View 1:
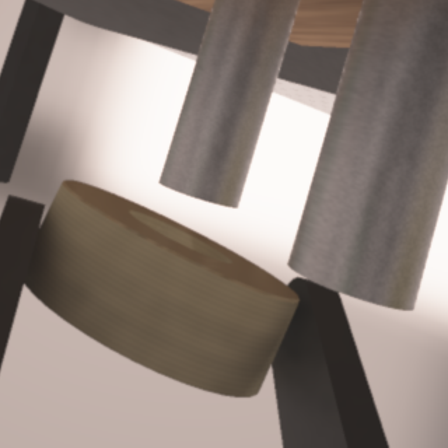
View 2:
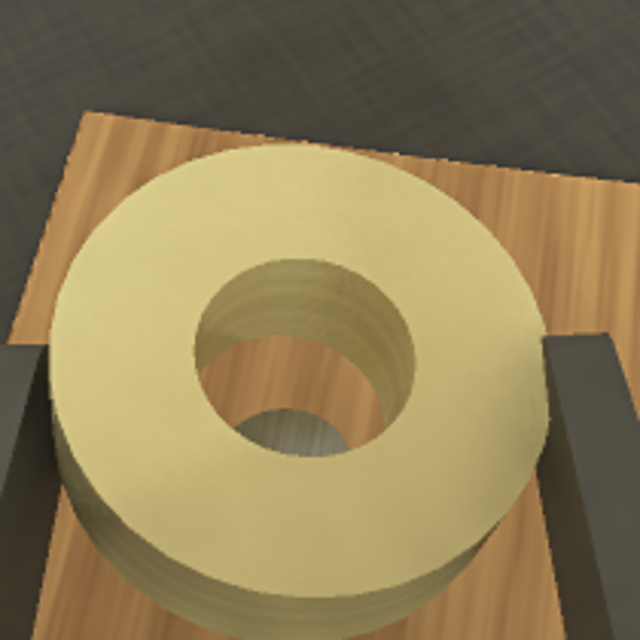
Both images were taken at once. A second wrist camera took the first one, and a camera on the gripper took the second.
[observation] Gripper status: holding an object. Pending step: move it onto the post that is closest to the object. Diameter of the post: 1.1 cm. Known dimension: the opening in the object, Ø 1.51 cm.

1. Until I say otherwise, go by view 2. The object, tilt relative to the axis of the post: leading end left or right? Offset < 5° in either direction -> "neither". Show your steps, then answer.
Leading end at x=285, y=424
10 mm back along its center line: x=301, y=368
If it were straight, that would be at x=279, y=365
The difference has a component of 22.3 px right
At about 14.55 px/mm, that's 22.3 / 14.55 = 1.5 mm
Its tail end leans asin(1.5 / 10) = 9° that way, so its leading end points left
Final answer: left

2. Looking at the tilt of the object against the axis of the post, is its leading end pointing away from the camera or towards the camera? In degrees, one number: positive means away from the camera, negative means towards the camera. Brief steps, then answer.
Leading end at x=285, y=424
10 mm back along its center line: x=301, y=368
If it were straight, that would be at x=279, y=365
The difference has a component of 4.2 px towards the camera
At about 12.87 px/mm, that's 4.2 / 12.87 = 0.3 mm
Its tail end leans asin(0.3 / 10) = 2° that way, so its leading end points away from the camera
Final answer: +2

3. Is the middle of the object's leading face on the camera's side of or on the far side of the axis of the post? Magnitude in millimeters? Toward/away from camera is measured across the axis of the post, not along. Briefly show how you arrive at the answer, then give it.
View 2: leading end at x=285, y=424, post at x=284, y=471
View 1: leading end at x=180, y=236, post at x=198, y=194
Let g be the gap along the axis, d the offset away from view 2's camera, and s the offset to the right in view 2
s ≈ 0.5 mm
In view 2 it looks 3.6 mm out along the axis: 0.38 g + 0.92 d - 0.01 s = 3.6
In view 1 it looks 5.8 mm out along the axis: 1.0 g - 0.1 d + 0.01 s = 5.8
Solving: g = 5.9 mm, d = 1.5 mm
Final answer: far side, 1.5 mm

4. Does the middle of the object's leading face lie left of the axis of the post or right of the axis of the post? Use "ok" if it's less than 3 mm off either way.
ok

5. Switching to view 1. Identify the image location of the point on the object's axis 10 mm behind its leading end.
x=147, y=307

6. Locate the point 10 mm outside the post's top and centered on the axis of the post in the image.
x=175, y=269

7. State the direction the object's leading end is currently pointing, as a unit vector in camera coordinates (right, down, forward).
[0.43, -0.89, 0.14]

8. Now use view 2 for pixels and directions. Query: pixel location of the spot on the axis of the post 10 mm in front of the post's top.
x=278, y=419

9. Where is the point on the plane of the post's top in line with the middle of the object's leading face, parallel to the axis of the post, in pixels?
x=288, y=455

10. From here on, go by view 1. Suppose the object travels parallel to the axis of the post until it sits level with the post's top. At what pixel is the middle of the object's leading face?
x=194, y=192

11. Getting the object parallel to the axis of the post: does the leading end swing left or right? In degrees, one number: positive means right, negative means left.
-9

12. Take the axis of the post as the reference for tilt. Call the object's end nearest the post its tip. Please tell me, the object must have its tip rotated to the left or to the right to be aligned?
To the left.
